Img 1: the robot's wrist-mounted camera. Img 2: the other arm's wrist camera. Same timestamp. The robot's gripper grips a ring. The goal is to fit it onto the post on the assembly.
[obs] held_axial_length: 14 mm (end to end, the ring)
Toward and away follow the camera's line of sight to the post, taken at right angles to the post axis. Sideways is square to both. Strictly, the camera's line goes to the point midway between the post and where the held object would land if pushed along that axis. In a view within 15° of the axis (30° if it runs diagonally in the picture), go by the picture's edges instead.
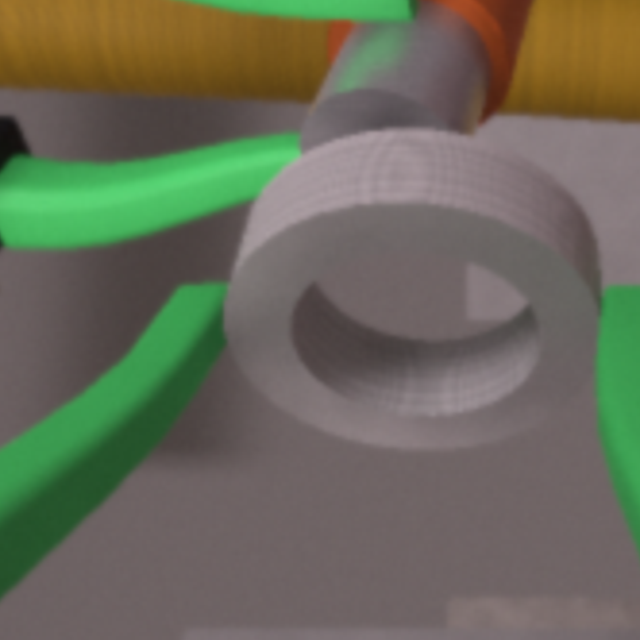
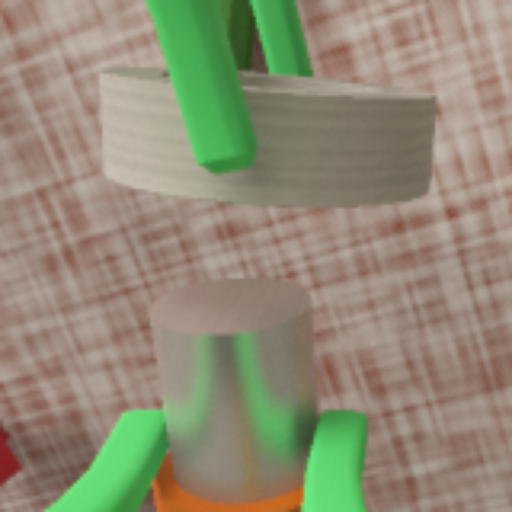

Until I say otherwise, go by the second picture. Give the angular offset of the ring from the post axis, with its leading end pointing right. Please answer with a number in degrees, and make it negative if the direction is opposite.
-6

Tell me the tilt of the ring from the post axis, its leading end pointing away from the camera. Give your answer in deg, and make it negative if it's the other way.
-5

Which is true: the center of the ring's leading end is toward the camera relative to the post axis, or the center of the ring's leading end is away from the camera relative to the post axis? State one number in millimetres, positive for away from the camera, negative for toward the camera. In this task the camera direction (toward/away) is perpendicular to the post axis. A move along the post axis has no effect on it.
7.6

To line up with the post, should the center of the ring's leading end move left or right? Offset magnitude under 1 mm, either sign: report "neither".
left
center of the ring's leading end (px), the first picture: [427, 264]
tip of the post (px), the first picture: [382, 158]
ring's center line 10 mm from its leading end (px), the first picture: [421, 317]
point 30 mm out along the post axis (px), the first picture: [328, 294]
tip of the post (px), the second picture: [231, 303]
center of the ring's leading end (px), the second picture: [272, 179]
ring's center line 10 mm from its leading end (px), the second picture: [273, 110]
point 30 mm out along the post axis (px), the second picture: [208, 97]
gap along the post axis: 16.7 mm
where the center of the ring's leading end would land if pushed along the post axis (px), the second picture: [281, 283]
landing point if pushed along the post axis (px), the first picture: [448, 193]
